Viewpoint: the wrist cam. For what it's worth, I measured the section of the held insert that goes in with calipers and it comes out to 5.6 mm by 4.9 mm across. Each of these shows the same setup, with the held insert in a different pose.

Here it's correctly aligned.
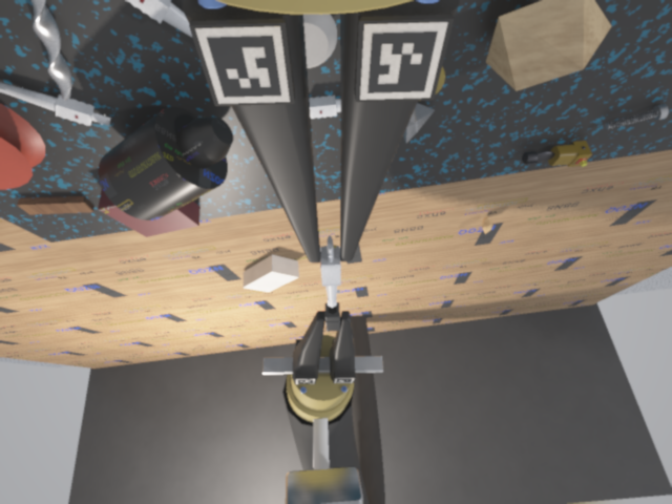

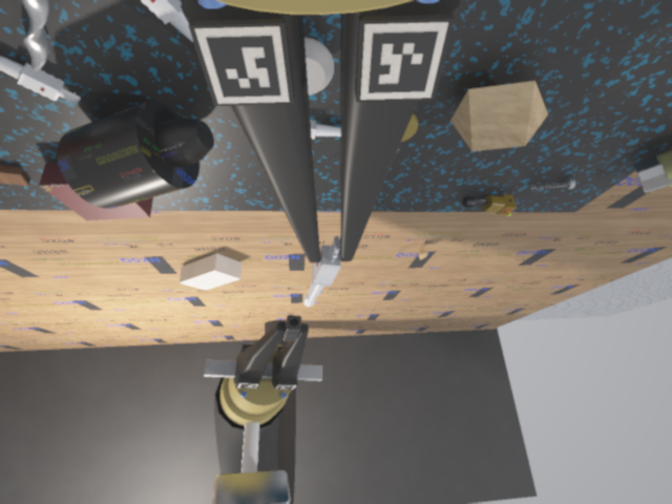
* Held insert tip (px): [308, 302]
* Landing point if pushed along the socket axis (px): [300, 322]
